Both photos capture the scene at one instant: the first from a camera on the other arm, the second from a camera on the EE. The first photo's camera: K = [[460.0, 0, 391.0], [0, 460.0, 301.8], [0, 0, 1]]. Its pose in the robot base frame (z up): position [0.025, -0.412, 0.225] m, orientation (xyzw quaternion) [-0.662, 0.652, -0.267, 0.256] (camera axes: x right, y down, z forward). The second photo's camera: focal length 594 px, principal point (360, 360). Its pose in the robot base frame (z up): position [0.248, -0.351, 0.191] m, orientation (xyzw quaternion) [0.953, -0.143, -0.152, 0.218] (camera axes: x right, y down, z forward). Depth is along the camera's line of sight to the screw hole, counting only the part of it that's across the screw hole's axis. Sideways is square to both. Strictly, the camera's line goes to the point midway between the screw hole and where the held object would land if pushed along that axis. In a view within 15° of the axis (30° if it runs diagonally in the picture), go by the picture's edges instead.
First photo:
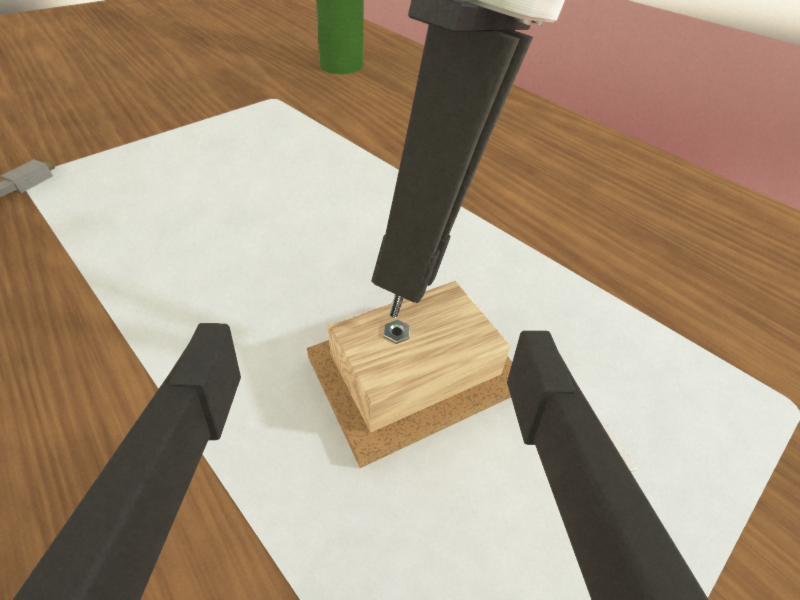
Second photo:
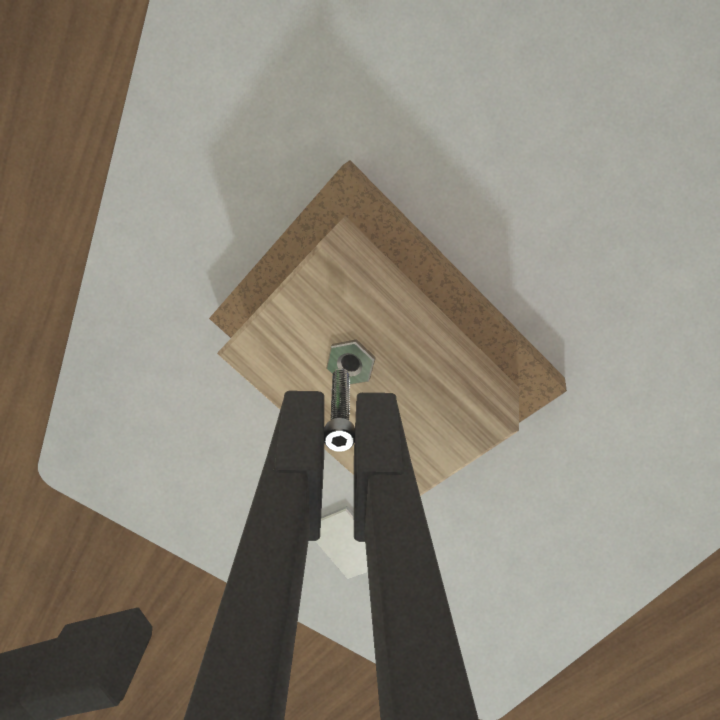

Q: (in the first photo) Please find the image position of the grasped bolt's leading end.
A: (393, 314)
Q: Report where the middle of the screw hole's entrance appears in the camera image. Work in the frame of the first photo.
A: (397, 330)
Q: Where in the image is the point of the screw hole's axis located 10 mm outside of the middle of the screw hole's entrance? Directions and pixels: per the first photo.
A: (397, 317)
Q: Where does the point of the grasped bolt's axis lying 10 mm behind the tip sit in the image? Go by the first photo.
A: (398, 299)
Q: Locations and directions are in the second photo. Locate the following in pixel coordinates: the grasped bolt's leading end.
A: (341, 374)
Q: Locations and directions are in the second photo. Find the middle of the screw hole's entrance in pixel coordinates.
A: (349, 364)
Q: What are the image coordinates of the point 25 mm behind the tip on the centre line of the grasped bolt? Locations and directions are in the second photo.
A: (339, 437)
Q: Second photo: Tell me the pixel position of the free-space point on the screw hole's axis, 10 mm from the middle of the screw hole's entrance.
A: (341, 381)
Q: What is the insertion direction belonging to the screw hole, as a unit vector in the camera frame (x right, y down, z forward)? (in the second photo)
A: [0.23, -0.46, 0.86]
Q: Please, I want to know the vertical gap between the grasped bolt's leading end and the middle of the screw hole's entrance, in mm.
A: 11 mm
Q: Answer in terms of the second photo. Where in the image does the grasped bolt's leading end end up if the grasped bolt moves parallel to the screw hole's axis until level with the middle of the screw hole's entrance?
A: (350, 357)
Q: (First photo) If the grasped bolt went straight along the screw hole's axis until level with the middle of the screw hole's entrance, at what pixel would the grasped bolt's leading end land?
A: (392, 328)
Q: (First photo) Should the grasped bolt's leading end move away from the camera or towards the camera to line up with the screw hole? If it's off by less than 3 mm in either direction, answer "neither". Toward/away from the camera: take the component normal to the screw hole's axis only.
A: neither
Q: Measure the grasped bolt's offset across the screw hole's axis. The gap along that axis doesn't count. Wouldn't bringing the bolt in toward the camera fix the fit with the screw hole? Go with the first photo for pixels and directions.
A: Yes
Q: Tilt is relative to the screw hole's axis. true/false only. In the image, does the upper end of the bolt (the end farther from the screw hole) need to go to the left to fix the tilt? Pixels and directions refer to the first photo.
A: true
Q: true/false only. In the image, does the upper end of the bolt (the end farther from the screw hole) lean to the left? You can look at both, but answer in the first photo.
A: false
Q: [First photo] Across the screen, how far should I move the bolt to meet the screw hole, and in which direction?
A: 2 mm to the right
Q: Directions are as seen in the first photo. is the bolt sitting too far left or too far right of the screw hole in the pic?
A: too far left
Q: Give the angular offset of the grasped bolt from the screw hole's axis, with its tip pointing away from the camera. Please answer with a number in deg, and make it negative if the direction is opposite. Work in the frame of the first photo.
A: -10
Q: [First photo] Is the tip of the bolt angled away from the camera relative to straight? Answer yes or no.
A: no
